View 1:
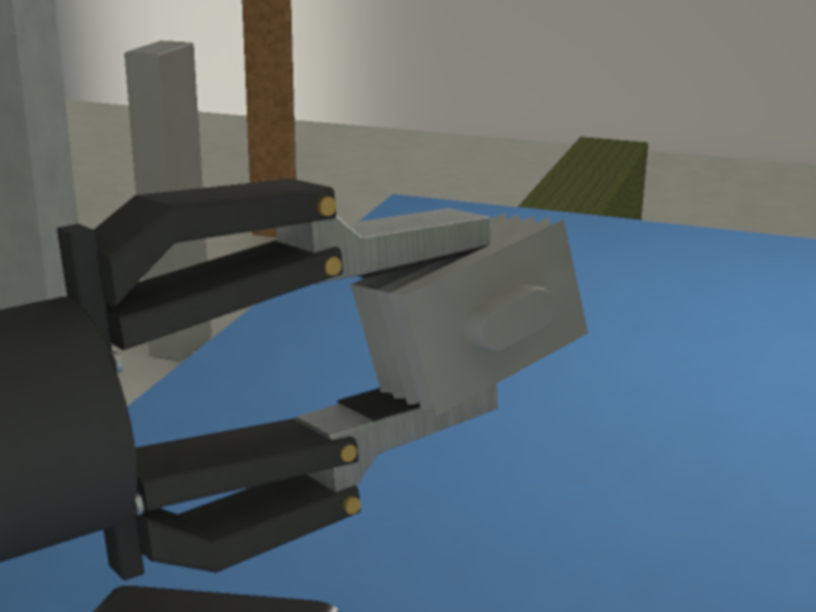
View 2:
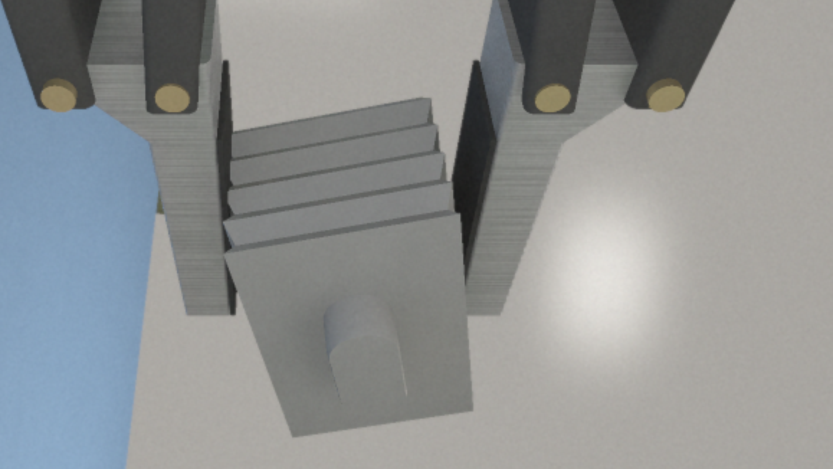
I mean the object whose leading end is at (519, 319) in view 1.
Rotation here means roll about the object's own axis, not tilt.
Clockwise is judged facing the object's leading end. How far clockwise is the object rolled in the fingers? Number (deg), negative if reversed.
-10.6

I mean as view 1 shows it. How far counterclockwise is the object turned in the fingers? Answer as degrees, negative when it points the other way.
10.6

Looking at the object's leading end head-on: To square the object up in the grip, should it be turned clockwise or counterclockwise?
clockwise

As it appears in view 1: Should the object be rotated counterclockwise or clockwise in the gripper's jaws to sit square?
clockwise
